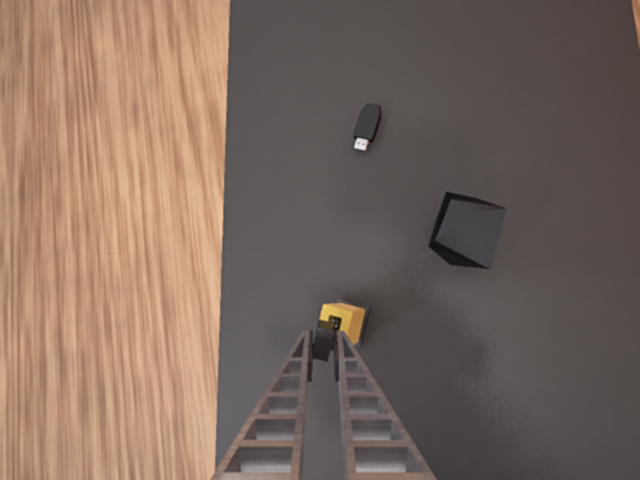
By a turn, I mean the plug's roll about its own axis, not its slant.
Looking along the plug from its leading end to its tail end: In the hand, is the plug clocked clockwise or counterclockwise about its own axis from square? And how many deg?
Counterclockwise, 13.0 degrees
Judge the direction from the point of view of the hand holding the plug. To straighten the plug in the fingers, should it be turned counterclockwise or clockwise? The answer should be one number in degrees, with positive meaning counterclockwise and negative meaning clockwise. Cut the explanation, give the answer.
13.0
